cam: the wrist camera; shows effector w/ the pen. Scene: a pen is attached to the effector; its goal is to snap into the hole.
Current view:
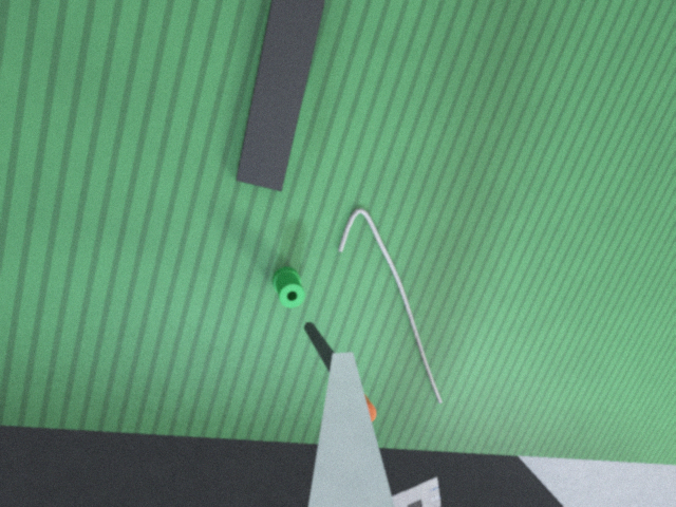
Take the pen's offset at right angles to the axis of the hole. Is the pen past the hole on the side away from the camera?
Yes

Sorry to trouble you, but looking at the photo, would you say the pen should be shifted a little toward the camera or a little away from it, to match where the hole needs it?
toward

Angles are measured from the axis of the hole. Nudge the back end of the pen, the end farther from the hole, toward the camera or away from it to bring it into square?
Away from it

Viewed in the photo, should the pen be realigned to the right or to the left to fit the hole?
Left

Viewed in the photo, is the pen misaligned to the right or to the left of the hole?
Right

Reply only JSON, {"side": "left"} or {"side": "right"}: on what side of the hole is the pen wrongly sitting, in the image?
{"side": "right"}
